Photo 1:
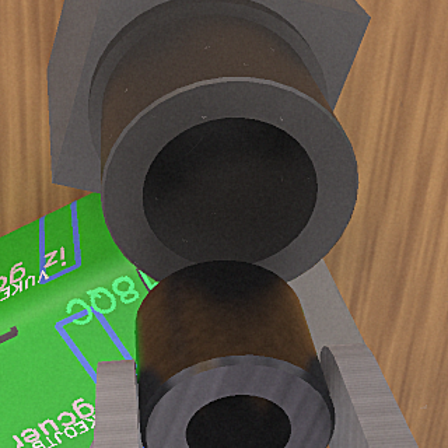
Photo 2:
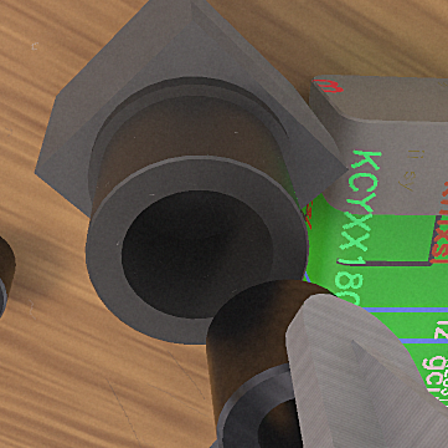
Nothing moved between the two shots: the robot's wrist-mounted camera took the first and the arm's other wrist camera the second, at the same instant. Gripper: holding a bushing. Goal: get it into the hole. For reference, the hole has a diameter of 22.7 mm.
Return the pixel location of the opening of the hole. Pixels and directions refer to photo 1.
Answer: (229, 195)
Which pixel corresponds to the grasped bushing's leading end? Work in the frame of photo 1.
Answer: (219, 326)
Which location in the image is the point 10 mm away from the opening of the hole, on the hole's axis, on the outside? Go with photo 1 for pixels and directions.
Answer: (243, 244)
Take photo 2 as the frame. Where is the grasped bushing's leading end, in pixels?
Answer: (280, 340)
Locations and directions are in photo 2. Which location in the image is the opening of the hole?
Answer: (197, 257)
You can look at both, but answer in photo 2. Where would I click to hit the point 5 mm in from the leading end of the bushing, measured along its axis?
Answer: (287, 368)
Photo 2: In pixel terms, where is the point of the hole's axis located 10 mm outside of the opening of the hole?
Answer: (200, 302)
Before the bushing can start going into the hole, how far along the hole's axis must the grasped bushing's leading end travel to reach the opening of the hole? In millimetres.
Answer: 7.6 mm
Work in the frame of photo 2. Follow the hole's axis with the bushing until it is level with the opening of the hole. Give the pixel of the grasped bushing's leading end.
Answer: (272, 304)
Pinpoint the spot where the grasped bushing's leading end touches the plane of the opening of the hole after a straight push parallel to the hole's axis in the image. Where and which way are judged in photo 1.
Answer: (211, 286)
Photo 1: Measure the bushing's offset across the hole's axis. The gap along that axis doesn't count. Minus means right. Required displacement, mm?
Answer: -5.1 mm
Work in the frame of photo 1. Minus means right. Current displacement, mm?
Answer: 5.1 mm
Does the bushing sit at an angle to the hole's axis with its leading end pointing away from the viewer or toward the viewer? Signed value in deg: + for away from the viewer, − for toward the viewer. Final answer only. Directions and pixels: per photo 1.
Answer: -2.7
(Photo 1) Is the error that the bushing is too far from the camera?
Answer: Yes
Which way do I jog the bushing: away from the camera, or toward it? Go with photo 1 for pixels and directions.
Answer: toward
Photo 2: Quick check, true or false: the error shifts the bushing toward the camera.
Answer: False
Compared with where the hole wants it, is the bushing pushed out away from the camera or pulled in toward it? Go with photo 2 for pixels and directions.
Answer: Pushed out
